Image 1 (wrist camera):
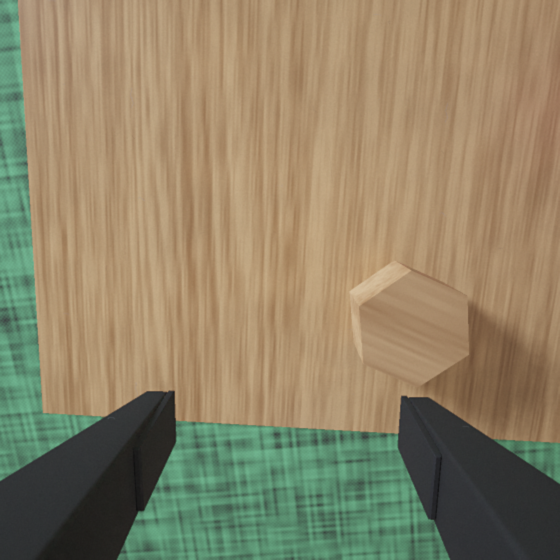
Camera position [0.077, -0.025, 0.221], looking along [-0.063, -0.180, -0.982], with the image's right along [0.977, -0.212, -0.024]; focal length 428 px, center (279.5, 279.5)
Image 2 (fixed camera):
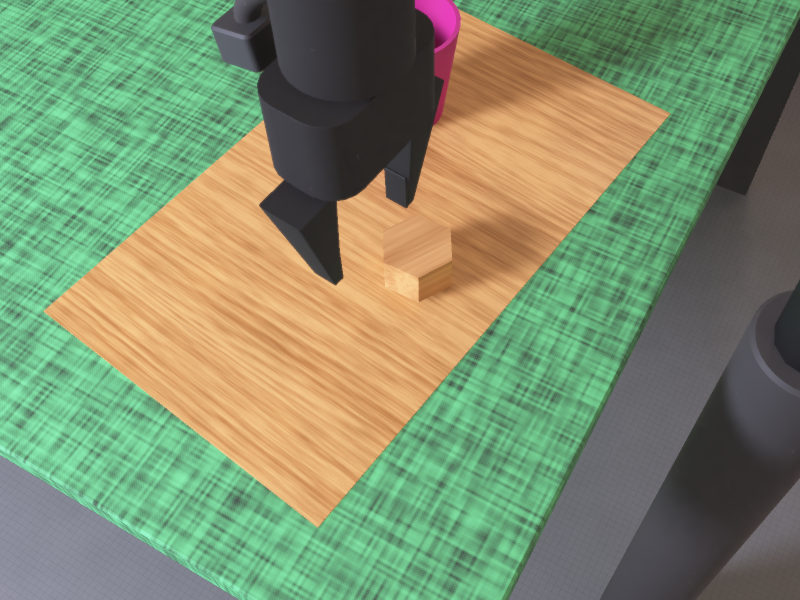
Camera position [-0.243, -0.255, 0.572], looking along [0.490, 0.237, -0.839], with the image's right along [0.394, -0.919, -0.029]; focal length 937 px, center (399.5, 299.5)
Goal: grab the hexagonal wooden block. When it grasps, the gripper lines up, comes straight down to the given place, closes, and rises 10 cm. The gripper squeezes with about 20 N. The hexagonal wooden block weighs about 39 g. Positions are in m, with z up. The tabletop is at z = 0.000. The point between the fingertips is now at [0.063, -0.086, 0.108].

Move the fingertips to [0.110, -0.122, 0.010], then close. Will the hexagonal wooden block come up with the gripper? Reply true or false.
false

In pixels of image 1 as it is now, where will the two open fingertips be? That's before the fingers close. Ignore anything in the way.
[330, 367] and [454, 370]

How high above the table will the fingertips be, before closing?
0.010 m

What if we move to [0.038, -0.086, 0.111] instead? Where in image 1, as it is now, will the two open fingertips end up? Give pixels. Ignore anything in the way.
[91, 436] and [315, 442]

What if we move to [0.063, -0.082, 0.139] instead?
[132, 472] and [432, 480]
